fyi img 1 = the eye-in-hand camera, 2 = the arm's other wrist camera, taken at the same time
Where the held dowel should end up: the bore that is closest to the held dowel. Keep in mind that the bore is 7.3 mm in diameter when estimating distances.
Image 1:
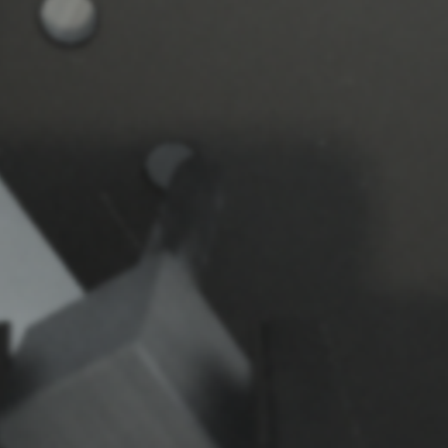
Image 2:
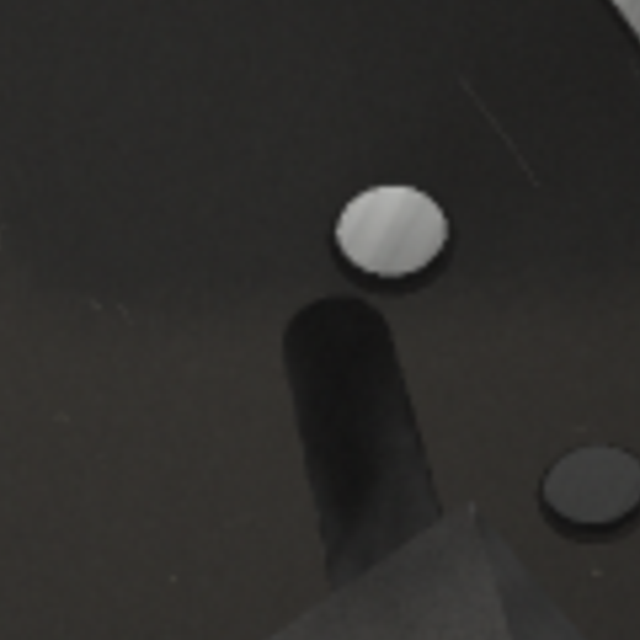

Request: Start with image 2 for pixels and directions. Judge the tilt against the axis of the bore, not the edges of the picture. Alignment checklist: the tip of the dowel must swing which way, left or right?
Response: right
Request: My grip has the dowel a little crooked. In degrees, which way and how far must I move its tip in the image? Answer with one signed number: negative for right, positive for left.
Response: -6°
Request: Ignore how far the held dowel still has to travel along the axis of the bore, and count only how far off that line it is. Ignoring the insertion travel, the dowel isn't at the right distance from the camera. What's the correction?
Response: Bring it closer to the camera.
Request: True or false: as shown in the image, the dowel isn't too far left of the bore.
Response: False
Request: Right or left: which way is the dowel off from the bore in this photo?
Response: It's off to the left.
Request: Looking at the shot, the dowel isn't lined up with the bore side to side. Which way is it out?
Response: Left
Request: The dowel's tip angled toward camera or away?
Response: away
